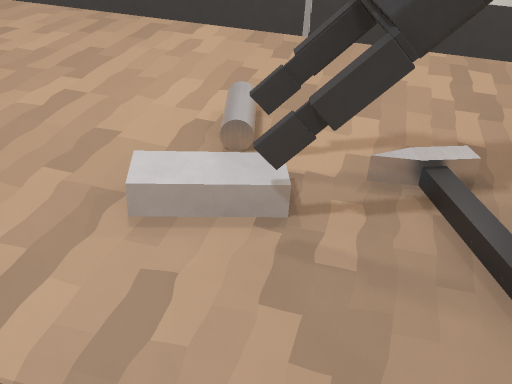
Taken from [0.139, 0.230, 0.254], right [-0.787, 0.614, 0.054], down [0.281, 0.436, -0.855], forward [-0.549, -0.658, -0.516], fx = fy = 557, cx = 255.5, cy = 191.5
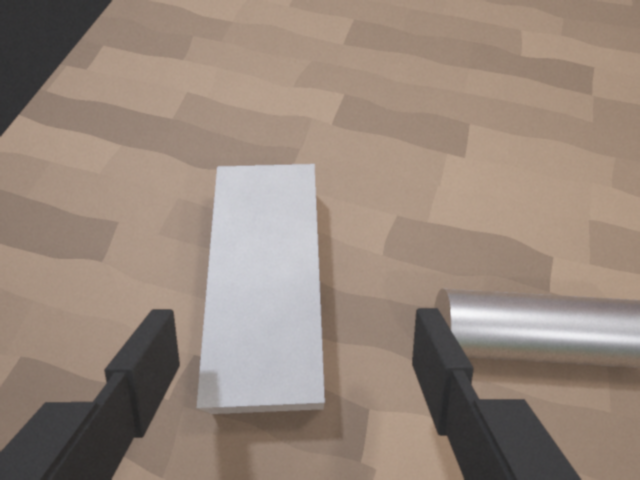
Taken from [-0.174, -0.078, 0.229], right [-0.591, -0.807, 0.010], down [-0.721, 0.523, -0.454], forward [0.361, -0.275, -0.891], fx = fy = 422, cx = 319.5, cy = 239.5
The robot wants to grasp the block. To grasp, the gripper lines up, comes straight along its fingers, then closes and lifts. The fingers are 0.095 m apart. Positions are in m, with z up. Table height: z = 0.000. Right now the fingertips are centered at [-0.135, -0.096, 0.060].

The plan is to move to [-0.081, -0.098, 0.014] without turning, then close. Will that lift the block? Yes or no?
Yes
